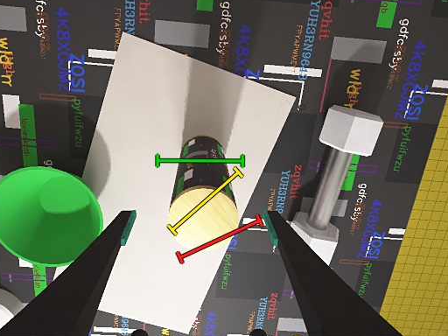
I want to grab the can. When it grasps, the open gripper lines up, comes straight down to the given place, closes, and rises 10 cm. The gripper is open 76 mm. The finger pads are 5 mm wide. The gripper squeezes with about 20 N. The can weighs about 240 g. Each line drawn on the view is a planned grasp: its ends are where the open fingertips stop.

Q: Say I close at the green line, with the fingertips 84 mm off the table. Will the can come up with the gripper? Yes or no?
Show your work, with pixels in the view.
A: Open fingertips: (157, 160) and (242, 161)
Way in: clear.
The fingers overlap it by 50 mm from their tips.
They only catch its edge, so the first finger pushes it aside.
Answer: No
